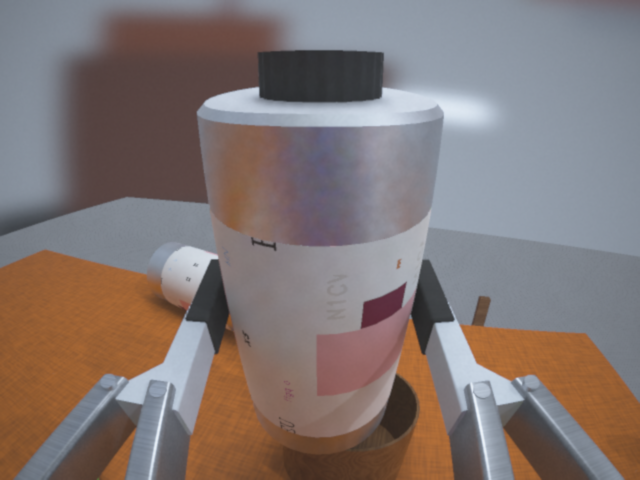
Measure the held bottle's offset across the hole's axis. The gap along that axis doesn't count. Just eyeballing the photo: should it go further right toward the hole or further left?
It should go further right.

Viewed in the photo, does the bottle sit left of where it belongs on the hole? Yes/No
Yes

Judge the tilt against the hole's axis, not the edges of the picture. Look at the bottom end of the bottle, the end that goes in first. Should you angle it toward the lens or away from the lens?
toward

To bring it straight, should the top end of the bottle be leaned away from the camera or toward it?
Lean it 14.7 degrees away from the camera.

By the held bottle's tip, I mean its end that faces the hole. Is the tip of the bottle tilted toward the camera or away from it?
away

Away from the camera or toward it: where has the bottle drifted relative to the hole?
Toward it

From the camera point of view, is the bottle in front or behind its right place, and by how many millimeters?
In front, 10 mm
